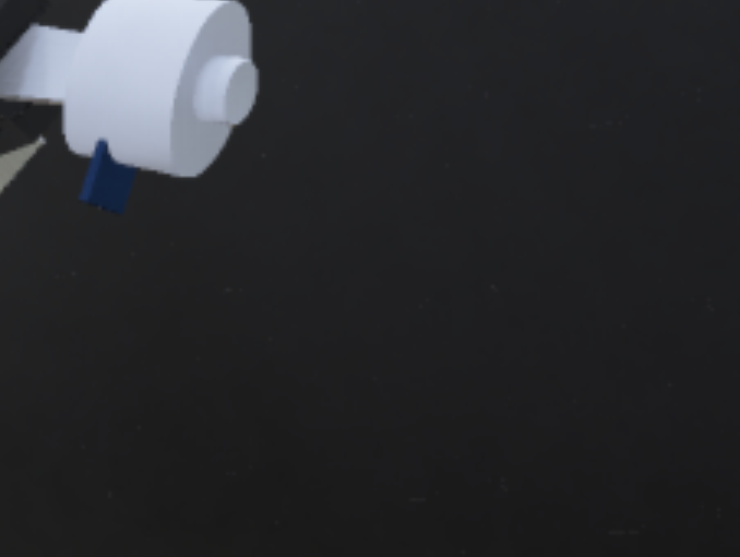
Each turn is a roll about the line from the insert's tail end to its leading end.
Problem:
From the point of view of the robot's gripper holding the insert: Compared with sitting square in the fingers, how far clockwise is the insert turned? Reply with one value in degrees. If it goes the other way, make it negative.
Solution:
+23
